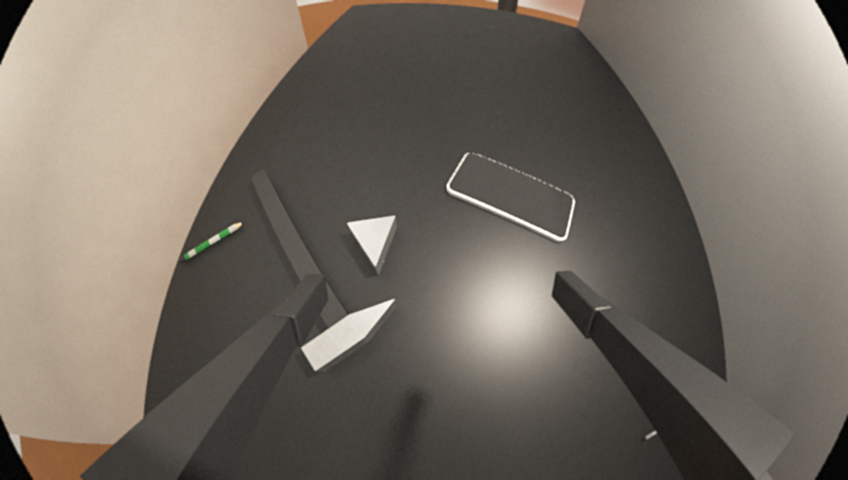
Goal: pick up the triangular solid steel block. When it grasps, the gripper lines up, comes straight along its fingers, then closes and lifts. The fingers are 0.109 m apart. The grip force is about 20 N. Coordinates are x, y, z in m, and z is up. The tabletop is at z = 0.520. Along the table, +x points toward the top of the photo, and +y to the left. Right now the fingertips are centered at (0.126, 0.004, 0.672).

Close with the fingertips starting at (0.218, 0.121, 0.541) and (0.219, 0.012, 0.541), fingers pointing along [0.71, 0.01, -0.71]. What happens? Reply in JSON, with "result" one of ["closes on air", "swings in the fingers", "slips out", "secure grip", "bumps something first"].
{"result": "slips out"}
